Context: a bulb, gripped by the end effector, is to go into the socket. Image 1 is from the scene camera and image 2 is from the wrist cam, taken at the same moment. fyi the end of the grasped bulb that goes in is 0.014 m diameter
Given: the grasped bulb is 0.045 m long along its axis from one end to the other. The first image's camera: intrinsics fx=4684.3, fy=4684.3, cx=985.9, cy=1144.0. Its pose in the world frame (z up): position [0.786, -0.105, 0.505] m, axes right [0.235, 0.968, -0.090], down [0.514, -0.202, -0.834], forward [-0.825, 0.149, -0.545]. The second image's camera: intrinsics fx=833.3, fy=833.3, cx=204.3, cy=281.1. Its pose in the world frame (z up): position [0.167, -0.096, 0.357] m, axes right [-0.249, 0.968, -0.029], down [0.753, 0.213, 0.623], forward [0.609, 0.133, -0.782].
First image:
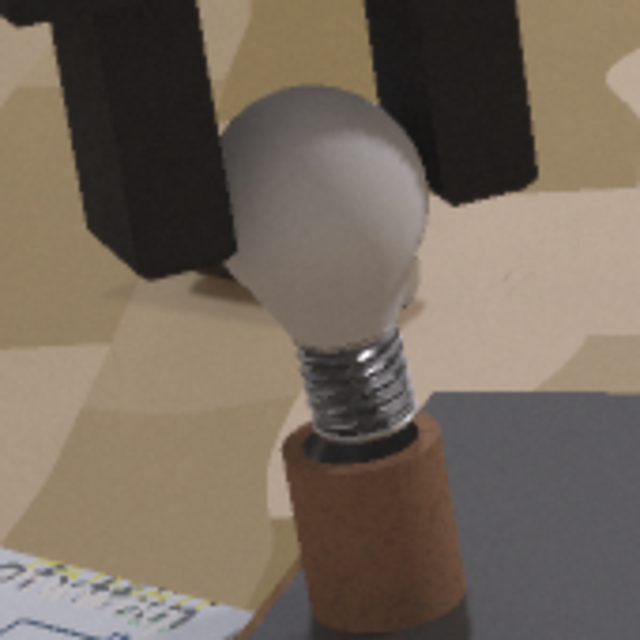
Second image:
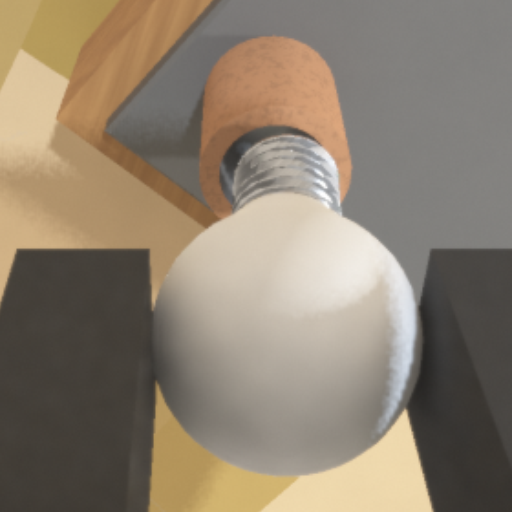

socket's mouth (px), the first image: [360, 439]
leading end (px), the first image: [365, 420]
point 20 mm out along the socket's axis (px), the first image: [334, 294]
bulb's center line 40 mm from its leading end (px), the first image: [300, 131]
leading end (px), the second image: [286, 177]
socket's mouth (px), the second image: [275, 175]
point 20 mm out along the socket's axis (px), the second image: [281, 265]
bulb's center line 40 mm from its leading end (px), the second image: [283, 405]
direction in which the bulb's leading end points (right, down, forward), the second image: [0.08, -0.64, 0.76]
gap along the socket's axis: 1.9 mm
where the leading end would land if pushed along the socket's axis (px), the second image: [285, 170]
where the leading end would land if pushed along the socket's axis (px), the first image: [368, 434]
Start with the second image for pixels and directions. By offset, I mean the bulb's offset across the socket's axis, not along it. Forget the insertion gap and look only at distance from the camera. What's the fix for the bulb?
Move it away from the camera.
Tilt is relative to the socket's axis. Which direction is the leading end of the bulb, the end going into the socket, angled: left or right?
right
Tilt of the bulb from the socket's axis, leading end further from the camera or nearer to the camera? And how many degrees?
nearer, 1 degree
